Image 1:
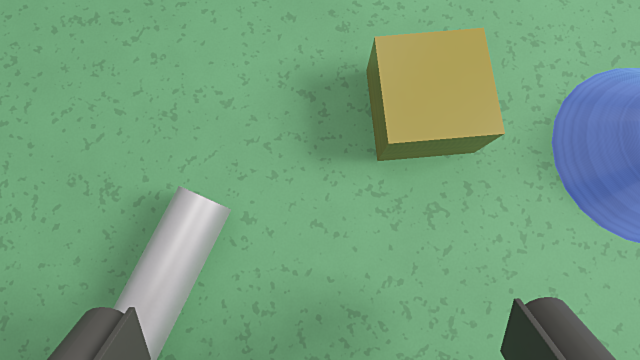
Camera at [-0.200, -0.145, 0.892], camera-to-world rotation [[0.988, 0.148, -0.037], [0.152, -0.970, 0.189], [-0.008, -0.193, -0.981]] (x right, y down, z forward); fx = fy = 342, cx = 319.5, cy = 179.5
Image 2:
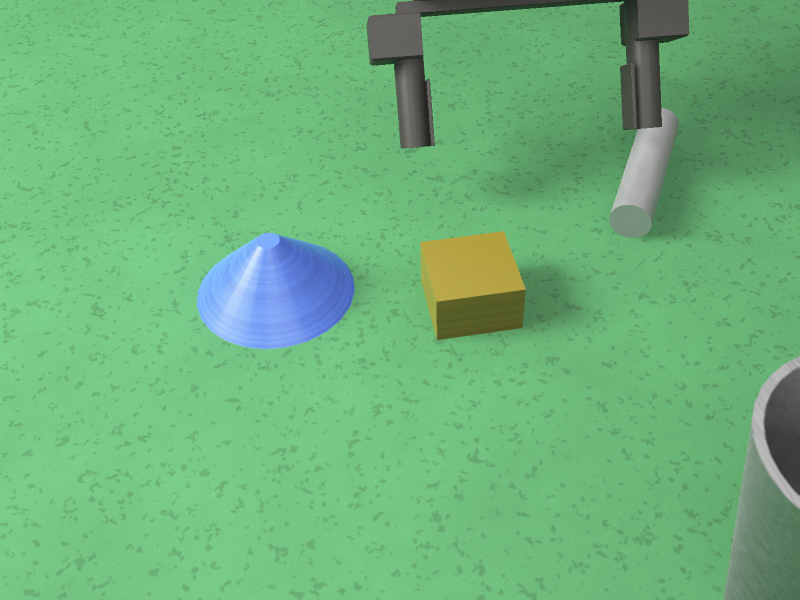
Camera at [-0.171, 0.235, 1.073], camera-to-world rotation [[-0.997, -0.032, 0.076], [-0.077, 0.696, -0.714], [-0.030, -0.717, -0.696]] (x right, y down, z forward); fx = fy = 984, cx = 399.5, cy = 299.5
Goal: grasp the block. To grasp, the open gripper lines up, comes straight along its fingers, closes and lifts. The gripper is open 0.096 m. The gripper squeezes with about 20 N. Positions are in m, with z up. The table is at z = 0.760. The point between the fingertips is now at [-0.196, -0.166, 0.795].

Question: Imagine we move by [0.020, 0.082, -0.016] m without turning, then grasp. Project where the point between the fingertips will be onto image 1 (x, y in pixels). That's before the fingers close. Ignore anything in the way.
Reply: [415, 84]

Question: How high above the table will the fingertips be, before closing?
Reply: 0.019 m

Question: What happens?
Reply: It's held firmly, and lifts cleanly.

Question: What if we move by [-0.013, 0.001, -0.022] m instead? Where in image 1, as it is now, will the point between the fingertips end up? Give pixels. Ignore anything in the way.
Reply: [285, 304]
